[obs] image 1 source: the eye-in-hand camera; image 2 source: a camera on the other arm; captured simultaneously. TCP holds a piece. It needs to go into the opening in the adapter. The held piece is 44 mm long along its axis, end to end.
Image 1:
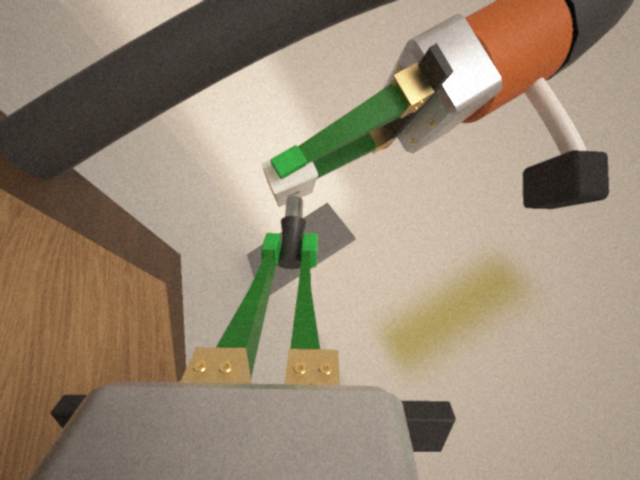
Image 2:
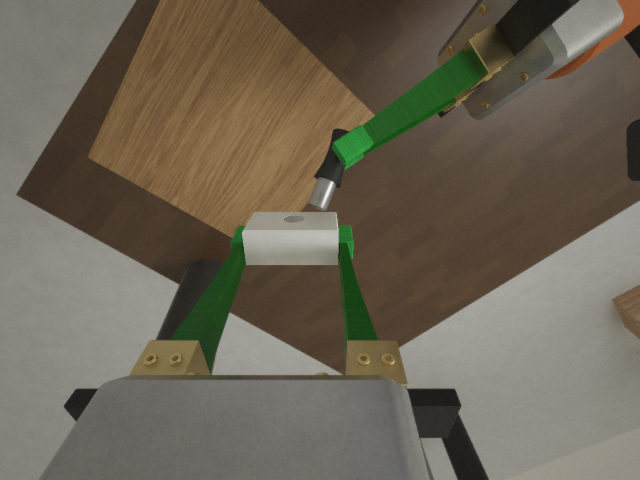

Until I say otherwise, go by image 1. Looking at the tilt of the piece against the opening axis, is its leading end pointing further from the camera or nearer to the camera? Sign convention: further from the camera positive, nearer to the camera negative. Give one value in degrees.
+27
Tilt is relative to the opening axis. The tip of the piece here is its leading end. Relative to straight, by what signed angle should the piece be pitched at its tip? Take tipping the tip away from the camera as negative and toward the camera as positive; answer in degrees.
+27°
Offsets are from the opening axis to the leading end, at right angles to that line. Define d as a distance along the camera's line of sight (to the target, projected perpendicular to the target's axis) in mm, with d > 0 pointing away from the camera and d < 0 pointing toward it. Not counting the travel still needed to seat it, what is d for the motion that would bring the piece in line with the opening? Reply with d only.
13
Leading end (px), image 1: (294, 200)
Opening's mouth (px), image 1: (292, 194)
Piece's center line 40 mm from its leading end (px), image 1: (290, 257)
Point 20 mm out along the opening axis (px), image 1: (304, 221)
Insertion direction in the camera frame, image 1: [-0.41, -0.91, 0.01]
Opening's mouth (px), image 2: (293, 218)
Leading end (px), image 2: (316, 207)
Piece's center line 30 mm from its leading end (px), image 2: (336, 159)
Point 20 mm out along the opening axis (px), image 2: (292, 184)
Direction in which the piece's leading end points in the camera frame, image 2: [-0.38, 0.93, -0.04]
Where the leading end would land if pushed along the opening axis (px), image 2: (316, 217)
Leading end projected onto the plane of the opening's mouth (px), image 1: (290, 191)
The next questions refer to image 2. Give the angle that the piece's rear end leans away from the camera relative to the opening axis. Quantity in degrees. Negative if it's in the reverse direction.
+26
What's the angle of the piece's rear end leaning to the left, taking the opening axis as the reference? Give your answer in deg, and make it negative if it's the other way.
-24
